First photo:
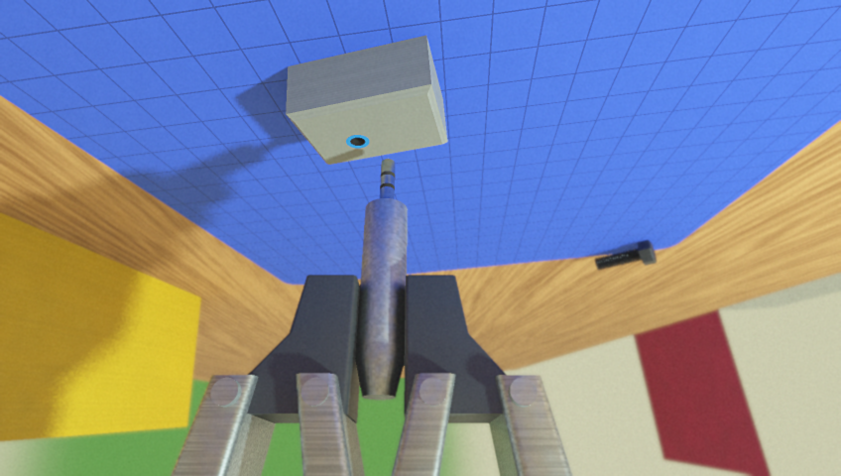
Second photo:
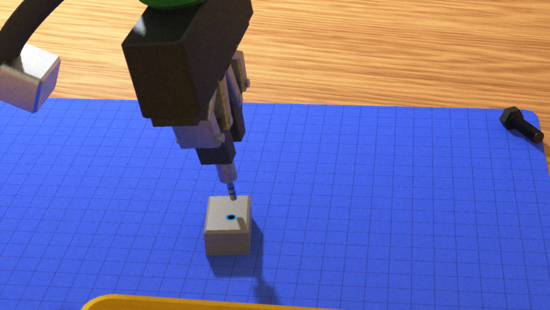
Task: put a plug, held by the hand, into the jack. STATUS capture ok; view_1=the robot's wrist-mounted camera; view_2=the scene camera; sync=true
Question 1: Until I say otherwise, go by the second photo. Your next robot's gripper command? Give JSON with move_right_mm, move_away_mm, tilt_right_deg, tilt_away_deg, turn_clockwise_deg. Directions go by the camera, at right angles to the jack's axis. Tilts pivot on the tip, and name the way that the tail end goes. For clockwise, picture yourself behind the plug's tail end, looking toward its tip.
{"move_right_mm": -2.1, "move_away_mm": -7.1, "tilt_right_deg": 8, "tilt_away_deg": 2, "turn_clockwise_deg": 0}
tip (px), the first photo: (388, 161)
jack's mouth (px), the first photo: (357, 141)
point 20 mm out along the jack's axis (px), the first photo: (359, 214)
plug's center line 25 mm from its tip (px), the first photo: (384, 252)
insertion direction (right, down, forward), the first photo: [-0.07, -0.93, 0.36]
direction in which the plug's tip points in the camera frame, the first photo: [0.00, -0.88, 0.47]
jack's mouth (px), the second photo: (231, 217)
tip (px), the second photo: (233, 199)
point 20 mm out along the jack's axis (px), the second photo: (228, 185)
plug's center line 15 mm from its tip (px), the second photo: (228, 176)
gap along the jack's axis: 6.4 mm
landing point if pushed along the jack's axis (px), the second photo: (234, 209)
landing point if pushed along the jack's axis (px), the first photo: (387, 139)
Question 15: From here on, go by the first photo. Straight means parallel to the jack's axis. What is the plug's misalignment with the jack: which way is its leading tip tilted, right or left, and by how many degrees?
Right, 5 degrees
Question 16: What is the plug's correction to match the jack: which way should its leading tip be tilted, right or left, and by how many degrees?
Left, 5 degrees
